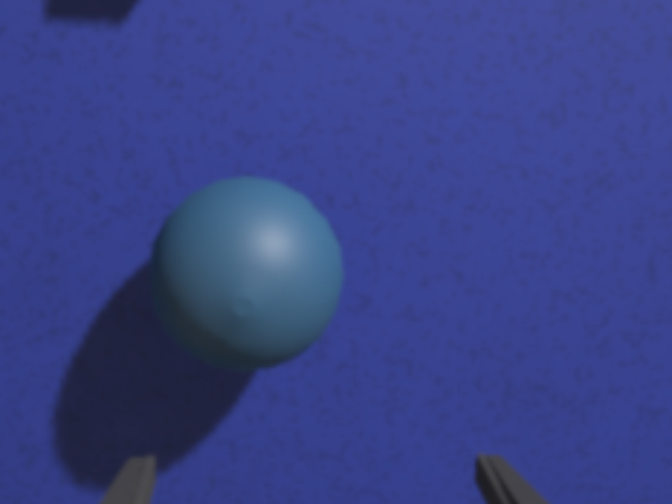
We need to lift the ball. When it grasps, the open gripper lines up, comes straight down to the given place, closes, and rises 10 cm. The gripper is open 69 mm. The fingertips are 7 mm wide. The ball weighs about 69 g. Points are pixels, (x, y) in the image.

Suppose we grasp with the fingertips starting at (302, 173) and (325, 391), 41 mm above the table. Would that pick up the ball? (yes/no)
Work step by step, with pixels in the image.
Way in: clear.
The fingers overlap it by 14 mm from their tips.
They meet a corner or a slope.
That's too steep for friction to hold.
Answer: no
